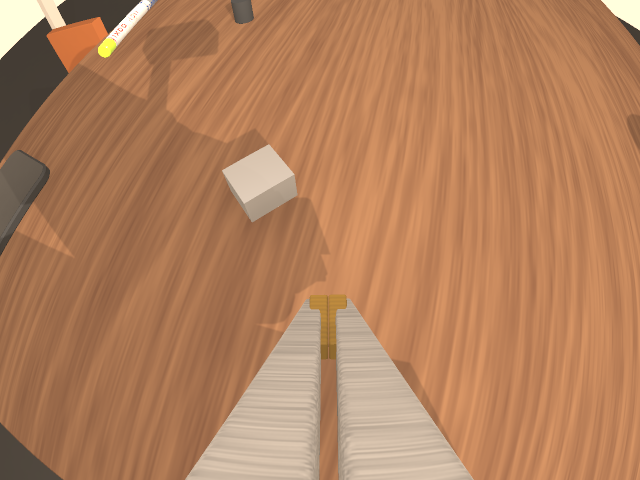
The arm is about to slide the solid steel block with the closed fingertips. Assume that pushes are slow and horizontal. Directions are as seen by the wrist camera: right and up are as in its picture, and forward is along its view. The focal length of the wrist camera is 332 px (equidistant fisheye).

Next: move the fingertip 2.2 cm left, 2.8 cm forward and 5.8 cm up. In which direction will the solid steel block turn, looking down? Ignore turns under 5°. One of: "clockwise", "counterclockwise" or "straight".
counterclockwise
